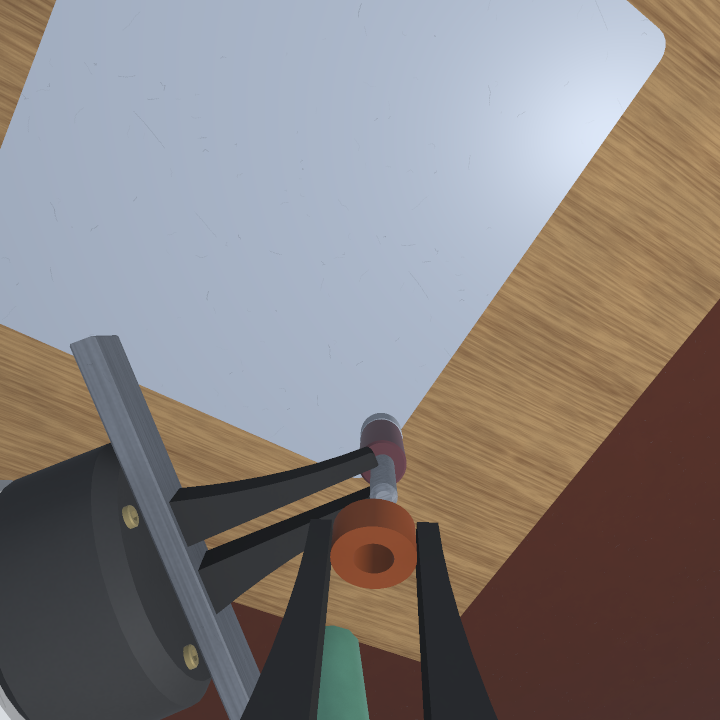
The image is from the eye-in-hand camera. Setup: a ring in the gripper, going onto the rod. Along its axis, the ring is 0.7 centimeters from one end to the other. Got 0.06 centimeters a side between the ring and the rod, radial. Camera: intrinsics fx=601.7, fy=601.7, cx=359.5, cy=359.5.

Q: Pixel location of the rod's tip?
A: x=383, y=498
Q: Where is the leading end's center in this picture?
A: x=374, y=528
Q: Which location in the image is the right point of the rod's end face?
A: x=391, y=498
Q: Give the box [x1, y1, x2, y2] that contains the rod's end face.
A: [375, 490, 391, 506]
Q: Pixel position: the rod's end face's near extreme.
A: x=383, y=490
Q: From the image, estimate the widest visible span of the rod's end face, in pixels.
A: 16 px
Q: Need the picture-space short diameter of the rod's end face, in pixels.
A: 16 px
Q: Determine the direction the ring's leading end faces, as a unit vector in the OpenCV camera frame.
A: [0.04, -0.48, 0.88]
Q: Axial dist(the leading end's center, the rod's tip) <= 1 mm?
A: no
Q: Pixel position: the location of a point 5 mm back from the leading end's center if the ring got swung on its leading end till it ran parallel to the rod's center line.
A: x=374, y=539
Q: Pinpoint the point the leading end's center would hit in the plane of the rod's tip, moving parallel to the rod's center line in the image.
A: x=374, y=498
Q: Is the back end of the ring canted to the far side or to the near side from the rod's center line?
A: far side
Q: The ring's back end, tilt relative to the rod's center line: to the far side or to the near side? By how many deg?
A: far side, 22.9°
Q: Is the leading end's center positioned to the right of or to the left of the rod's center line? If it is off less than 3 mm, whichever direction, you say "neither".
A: neither
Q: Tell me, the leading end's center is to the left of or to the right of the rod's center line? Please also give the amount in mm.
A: left, 2.1 mm
